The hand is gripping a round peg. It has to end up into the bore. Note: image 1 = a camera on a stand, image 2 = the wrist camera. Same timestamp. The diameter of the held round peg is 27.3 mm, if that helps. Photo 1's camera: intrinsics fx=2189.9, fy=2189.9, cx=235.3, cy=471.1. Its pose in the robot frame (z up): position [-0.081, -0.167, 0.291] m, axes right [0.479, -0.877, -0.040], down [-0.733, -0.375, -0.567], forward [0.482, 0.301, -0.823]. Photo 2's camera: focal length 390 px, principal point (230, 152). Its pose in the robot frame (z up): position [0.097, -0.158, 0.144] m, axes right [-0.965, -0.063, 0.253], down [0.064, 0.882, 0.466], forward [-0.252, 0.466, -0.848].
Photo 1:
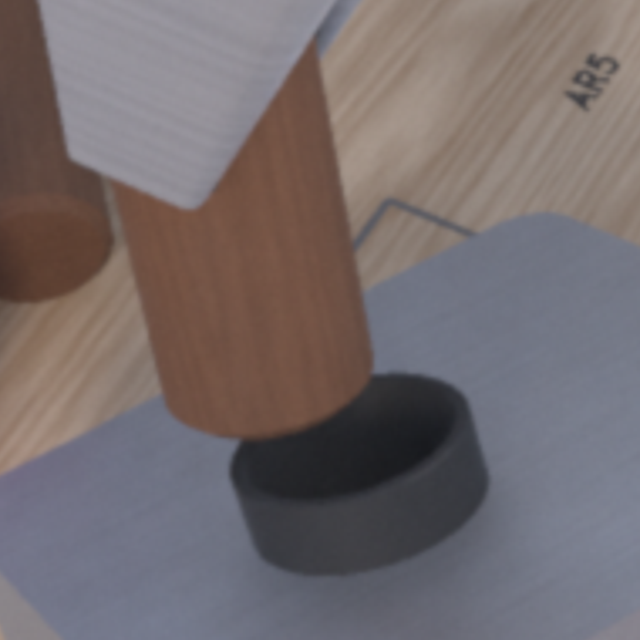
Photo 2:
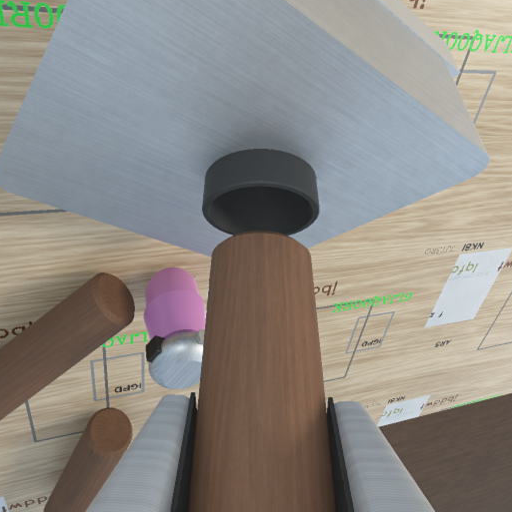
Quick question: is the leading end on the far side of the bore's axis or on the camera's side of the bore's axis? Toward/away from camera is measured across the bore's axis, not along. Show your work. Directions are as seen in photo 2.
Photo 2: leading end at (260, 253), bore at (260, 214)
Photo 1: leading end at (271, 390), bore at (347, 436)
Let g be the gap along the axis, d the offset away from photo 2's camera, and s the offset to the right in photo 2
s ≈ 0.1 mm
In photo 2 it looks 10.7 mm out along the axis: 0.88 g + 0.48 d = 10.7
In photo 1 it looks -7.6 mm across the axis (right is positive): -0.88 d - 0.48 s = -7.6
Solving: g = 7.5 mm, d = 8.6 mm
Final answer: far side

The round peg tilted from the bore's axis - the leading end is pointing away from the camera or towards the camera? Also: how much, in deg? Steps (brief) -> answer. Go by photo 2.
Leading end at (260, 253)
30 mm back along its center line: (261, 372)
If it were straight, that would be at (261, 375)
The difference has a component of 2.1 px towards the camera
At about 0.7 px/mm, that's 2.1 / 0.7 = 3.0 mm
Its tail end leans asin(3.0 / 30) = 6° that way, so its leading end points away from the camera
Final answer: away, 6°
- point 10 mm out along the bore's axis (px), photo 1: (327, 369)
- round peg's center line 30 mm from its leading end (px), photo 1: (225, 178)
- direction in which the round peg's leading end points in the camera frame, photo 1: [0.19, 0.83, 0.52]
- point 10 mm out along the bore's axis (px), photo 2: (260, 248)
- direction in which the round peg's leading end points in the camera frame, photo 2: [0.05, -0.73, 0.69]
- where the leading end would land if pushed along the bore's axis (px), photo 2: (260, 228)
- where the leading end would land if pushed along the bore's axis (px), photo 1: (287, 439)
